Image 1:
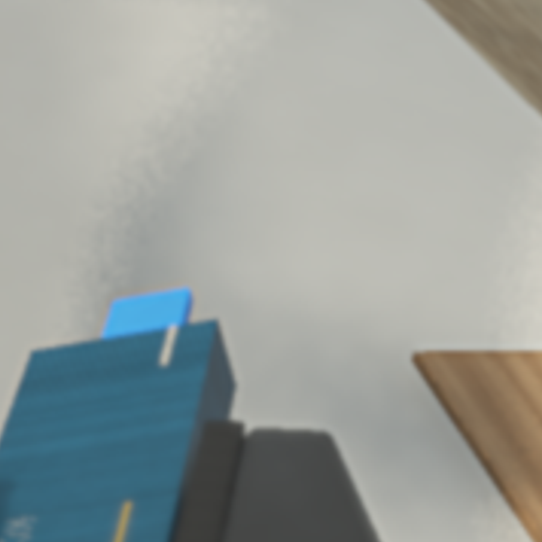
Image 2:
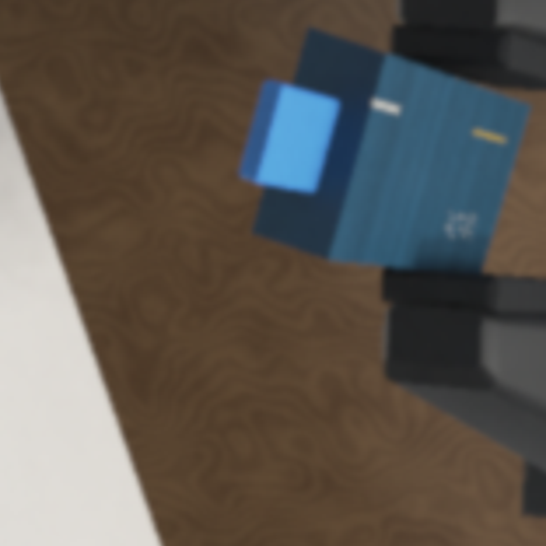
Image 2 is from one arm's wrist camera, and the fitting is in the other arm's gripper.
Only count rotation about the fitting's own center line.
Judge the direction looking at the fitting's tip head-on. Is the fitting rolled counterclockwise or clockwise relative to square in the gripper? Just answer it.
clockwise
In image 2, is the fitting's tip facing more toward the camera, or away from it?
toward
